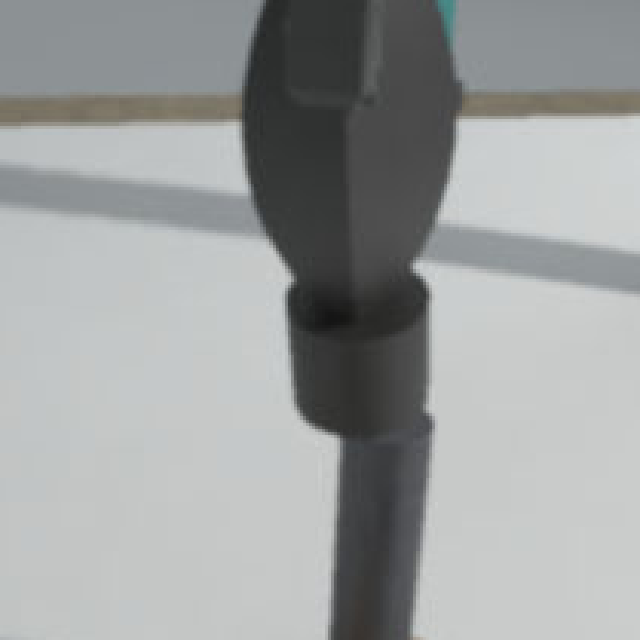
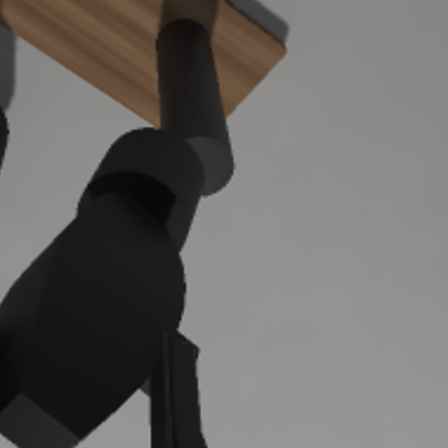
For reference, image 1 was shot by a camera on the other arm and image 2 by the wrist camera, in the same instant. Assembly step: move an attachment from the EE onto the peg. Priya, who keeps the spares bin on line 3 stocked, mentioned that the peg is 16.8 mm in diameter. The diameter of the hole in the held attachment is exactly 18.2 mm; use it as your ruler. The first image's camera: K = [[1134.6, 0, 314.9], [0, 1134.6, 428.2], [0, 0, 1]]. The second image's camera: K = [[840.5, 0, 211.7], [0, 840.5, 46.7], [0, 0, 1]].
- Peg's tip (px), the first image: (387, 419)
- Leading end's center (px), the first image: (360, 394)
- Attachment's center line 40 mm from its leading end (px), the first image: (353, 179)
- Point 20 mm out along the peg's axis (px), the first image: (395, 315)
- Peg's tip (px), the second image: (198, 167)
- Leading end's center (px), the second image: (154, 173)
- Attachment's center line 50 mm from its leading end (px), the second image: (86, 320)
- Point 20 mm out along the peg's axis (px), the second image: (205, 220)
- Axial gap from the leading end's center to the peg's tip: 10 mm
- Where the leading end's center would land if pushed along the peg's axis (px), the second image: (153, 149)
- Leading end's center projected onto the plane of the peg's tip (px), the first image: (357, 446)

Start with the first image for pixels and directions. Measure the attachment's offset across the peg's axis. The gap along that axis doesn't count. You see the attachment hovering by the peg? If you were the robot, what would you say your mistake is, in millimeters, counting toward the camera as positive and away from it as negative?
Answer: +11 mm

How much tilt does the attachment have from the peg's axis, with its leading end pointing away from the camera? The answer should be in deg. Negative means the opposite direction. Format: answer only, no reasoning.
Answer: 14.3

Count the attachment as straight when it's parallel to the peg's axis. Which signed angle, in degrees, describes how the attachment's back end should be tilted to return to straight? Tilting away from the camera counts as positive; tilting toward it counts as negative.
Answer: +14.3°

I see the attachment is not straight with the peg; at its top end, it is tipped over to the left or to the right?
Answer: It is tipped to the left.

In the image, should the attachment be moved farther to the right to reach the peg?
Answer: Yes

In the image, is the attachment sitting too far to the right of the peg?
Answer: No
